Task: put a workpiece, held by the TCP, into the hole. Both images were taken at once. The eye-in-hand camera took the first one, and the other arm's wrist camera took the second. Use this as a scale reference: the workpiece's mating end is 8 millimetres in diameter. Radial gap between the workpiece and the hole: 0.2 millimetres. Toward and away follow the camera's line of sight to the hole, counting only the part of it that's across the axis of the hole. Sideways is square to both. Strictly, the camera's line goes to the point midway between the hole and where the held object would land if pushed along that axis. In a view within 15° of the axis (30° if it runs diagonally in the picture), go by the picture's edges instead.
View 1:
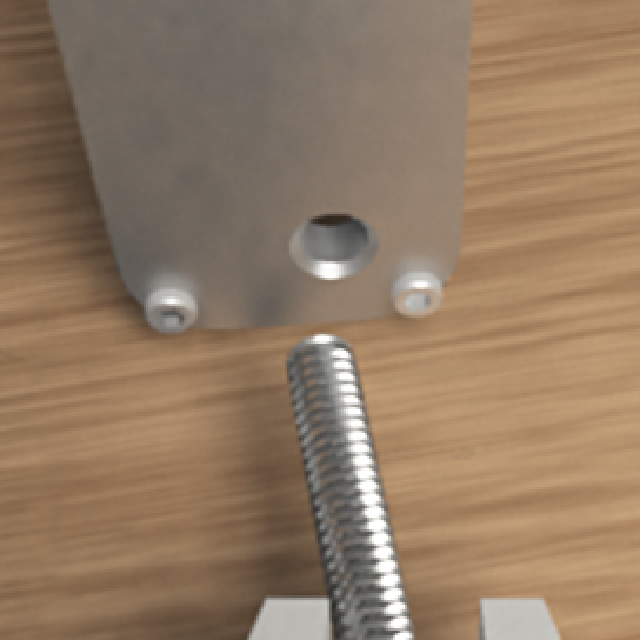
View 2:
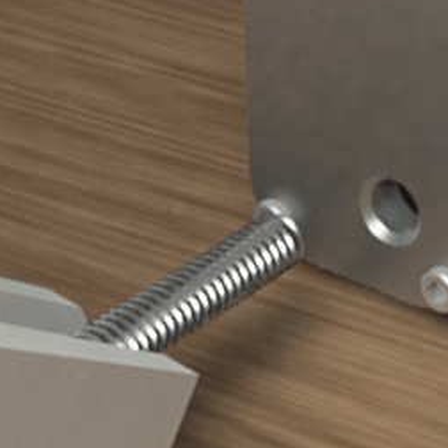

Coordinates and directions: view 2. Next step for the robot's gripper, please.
Tilt the workpiece's rear end 6° away from the camera, pivoting on its tip. Move the workpiece 4.4 mm down in the image. Then slide it straight in.
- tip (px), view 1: [320, 357]
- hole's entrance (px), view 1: [334, 246]
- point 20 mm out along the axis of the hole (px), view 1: [345, 377]
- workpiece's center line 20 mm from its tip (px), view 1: [348, 500]
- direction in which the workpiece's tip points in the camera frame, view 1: [-0.18, -0.83, 0.53]
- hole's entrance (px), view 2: [389, 210]
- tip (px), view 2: [280, 238]
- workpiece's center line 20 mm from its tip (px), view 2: [185, 301]
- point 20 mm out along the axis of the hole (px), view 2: [295, 269]
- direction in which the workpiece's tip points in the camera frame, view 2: [0.48, -0.34, 0.81]
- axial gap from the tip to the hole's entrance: 19.8 mm
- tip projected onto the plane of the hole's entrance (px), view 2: [374, 182]
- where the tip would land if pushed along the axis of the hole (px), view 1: [310, 226]
